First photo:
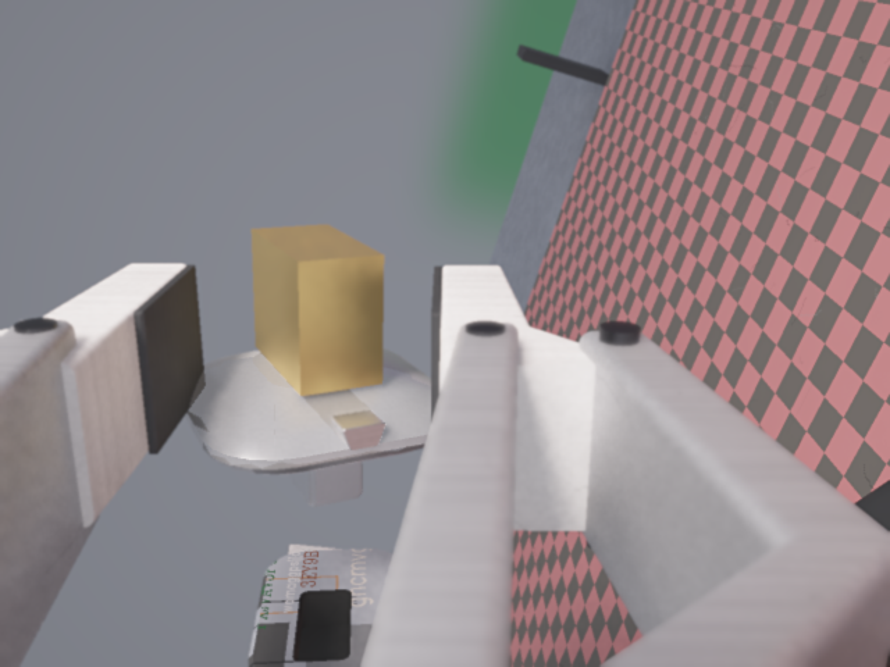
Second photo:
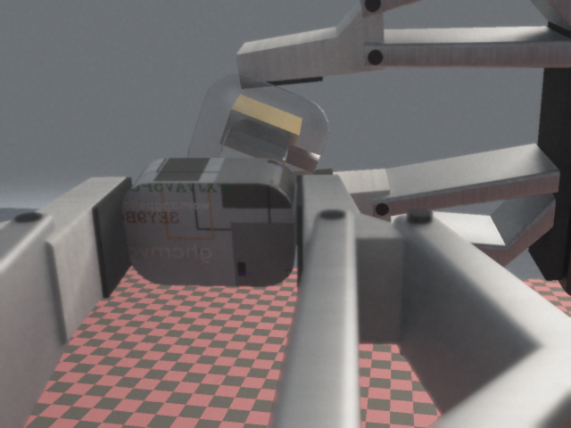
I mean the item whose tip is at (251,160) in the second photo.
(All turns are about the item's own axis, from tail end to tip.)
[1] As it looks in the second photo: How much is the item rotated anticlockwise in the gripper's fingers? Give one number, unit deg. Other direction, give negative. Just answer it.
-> -27

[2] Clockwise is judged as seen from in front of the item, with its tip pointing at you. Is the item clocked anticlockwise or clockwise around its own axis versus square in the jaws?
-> Clockwise

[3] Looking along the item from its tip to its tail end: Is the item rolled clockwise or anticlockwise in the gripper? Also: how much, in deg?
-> 27° clockwise
